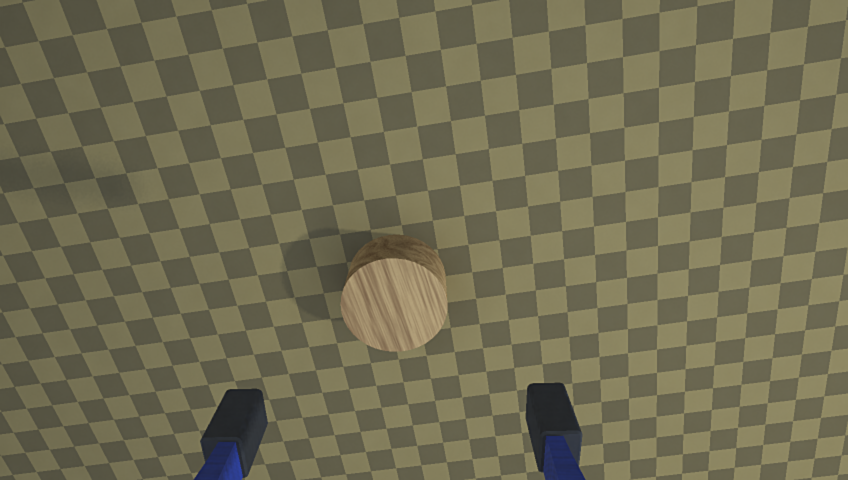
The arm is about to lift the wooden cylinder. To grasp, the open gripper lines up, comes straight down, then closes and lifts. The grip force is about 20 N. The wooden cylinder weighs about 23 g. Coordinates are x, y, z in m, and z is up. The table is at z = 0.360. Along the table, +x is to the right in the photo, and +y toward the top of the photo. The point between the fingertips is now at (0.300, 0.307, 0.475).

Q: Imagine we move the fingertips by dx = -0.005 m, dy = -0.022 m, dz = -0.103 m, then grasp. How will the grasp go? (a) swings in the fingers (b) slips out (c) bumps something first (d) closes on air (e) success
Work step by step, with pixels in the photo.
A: Open fingertips: (325, 287) and (471, 284)
Their height above the table: 0.012 m
Way in: clear.
The fingers overlap it by 0.013 m from their tips.
Width at the pads: 0.043 m
Once gripped, the pads press on it head-on.
Weight: about 23 g
Center of mass: (395, 292), 0.003 m horizontally from the middle of where it's gripped
The pads can hold that.
Answer: e
